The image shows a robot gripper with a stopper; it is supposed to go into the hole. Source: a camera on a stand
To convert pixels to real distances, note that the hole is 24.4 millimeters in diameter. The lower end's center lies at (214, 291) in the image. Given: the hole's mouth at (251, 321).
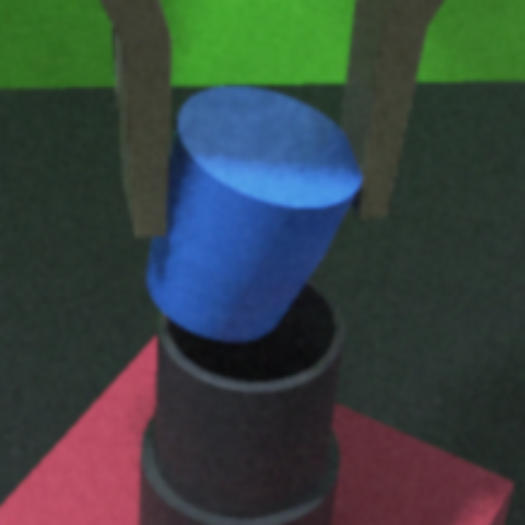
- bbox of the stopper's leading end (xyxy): [147, 244, 281, 340]
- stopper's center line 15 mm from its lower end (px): (246, 210)
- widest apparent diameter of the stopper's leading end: 140 px
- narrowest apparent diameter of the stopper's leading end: 87 px
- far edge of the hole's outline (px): (254, 266)
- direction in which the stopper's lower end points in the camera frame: [-0.30, 0.76, 0.57]
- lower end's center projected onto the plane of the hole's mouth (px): (212, 328)
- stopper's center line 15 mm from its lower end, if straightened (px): (220, 209)
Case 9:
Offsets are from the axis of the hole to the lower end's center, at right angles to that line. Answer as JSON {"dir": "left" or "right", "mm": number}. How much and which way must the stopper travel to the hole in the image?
{"dir": "right", "mm": 5.5}
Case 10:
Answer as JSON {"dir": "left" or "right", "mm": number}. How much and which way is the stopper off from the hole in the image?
{"dir": "left", "mm": 5.5}
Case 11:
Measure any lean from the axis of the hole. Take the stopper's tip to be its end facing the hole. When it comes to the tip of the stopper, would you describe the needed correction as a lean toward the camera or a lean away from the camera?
Away
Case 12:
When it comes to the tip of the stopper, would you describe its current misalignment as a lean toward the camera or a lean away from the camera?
Toward
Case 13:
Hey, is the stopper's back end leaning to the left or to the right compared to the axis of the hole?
right
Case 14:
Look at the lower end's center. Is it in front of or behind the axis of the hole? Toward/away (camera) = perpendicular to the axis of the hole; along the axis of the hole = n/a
in front
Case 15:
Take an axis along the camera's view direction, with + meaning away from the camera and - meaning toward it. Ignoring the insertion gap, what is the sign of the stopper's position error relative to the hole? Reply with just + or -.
-
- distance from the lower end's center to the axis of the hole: 5.9 mm
